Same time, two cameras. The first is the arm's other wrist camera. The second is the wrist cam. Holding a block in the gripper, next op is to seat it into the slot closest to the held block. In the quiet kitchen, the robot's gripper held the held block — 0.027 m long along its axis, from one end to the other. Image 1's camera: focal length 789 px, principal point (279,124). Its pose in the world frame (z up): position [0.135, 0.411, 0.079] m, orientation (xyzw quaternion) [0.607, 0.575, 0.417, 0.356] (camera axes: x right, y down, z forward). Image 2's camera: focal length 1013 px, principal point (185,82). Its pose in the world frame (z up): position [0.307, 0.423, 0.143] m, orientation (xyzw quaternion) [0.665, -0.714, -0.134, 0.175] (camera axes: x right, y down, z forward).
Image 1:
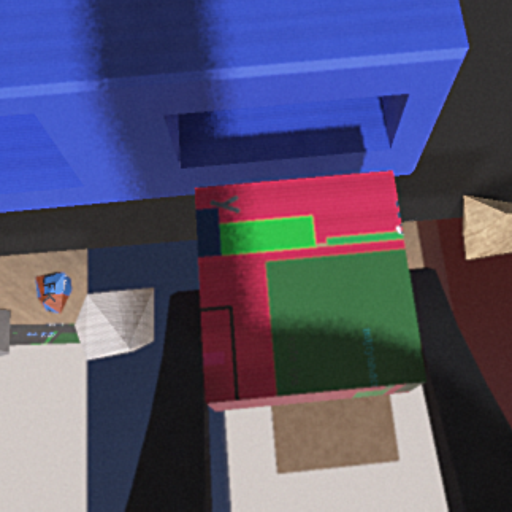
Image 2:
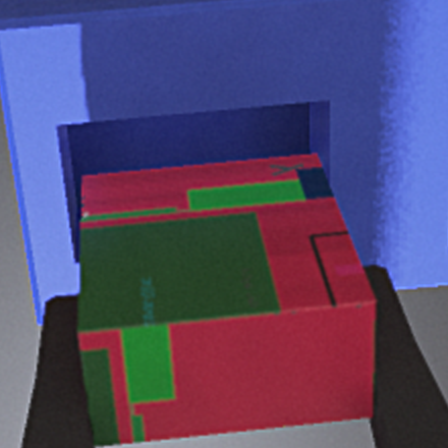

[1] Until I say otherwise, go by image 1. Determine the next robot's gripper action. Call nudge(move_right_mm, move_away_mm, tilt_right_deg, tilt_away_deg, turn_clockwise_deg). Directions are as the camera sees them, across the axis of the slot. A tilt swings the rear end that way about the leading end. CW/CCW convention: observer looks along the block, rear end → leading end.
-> nudge(0.0, -1.2, 0, 0, 0)
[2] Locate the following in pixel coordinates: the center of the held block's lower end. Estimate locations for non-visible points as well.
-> (293,194)
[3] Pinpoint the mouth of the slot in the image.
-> (286,133)
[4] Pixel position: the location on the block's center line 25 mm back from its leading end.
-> (312,378)
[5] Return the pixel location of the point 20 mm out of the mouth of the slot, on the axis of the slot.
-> (301,269)
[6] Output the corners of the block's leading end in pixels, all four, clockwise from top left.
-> (194,187), (392,169), (380,201), (203,217)
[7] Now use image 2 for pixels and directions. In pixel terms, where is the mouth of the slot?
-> (198,184)
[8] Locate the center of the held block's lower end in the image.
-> (203,215)
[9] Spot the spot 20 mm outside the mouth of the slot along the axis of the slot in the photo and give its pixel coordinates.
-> (213,280)
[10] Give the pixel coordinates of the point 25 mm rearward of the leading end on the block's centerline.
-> (228,359)
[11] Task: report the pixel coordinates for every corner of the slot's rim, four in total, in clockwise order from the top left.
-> (55,125), (329,100), (329,239), (74,263)
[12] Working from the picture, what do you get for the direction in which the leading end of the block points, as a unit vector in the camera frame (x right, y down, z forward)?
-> [-0.08, -0.42, 0.90]
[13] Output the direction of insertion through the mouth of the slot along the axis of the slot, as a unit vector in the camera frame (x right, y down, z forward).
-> [-0.07, -0.42, 0.90]
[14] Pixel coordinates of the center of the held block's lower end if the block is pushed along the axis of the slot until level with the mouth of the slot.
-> (197,176)
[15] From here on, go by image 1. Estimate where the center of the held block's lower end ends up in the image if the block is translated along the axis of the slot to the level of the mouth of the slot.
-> (286,136)
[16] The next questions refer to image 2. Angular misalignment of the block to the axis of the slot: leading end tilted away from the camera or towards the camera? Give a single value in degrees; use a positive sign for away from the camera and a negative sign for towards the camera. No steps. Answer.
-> 0
